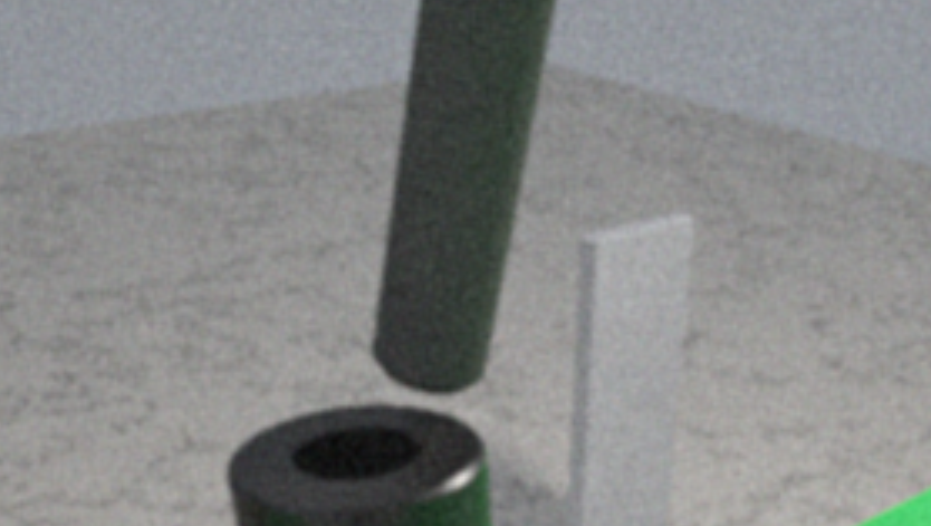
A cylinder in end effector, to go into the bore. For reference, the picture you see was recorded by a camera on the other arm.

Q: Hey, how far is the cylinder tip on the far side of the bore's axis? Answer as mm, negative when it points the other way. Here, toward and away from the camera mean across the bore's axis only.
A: 9

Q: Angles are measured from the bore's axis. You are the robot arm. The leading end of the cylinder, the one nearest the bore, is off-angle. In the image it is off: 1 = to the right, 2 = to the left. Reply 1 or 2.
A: 2

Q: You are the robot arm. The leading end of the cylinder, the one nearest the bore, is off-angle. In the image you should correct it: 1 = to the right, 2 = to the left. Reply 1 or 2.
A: 1

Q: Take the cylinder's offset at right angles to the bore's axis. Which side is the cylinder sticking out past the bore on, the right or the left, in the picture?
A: right

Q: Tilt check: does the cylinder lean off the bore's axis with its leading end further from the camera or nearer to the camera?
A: further

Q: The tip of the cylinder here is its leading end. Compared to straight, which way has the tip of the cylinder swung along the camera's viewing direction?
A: Away from the camera

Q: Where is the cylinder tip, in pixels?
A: [426, 375]

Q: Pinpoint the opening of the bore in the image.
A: [356, 452]

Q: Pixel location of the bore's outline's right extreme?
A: [421, 446]

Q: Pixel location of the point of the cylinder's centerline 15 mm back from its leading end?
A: [455, 198]

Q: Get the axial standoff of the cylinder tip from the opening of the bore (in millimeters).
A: 2

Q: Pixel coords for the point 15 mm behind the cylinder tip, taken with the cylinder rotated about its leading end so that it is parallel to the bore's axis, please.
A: [406, 191]

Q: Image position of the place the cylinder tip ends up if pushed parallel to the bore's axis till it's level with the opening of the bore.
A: [429, 401]
